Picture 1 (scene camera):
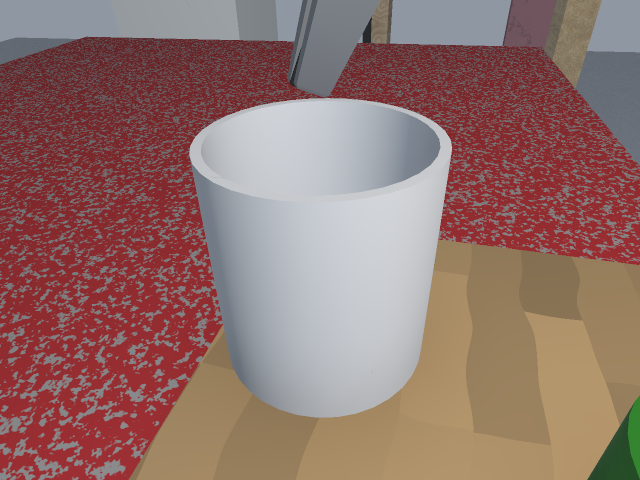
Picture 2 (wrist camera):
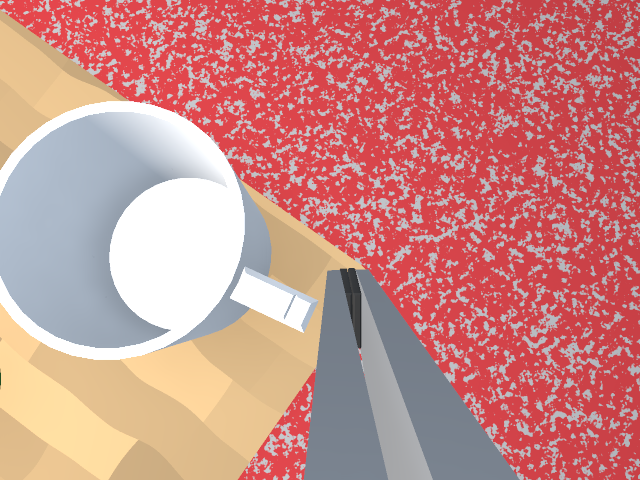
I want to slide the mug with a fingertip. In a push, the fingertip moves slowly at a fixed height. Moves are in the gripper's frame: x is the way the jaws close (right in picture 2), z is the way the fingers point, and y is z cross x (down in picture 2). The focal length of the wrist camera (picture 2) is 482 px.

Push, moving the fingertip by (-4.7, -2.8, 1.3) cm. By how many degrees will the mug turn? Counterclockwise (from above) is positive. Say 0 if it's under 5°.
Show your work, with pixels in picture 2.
The push goes from (347, 293) to (206, 204).
In picture 2, it goes mostly left.
The center of mass is at (177, 250). Projected to the push's height, it's at (138, 236).
The push's line passes above the center of mass.
Pushing left, above the center of mass, turns it counterclockwise.
Answer: 17
